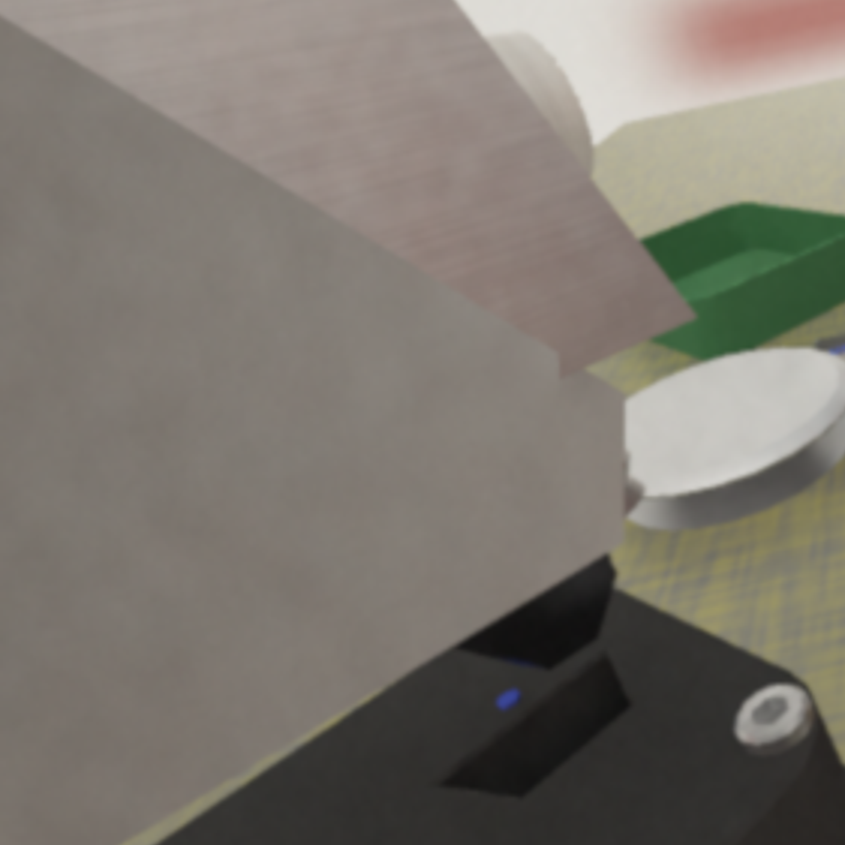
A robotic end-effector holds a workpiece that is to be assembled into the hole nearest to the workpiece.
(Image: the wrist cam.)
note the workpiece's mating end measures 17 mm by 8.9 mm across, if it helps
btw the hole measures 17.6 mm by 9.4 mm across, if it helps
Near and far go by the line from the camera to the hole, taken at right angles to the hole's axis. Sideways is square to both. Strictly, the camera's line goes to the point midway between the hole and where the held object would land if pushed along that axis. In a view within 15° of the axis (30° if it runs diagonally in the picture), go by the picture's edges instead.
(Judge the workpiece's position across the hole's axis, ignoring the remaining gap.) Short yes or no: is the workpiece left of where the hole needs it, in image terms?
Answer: No
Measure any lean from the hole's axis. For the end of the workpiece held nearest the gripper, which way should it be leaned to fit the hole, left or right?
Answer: left
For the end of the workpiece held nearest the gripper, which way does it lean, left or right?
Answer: right
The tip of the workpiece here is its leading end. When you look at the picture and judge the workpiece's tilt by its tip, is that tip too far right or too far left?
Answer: The tip is too far left.
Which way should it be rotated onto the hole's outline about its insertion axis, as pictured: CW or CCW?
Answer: CCW
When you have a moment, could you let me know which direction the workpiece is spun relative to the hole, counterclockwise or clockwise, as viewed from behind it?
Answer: Clockwise
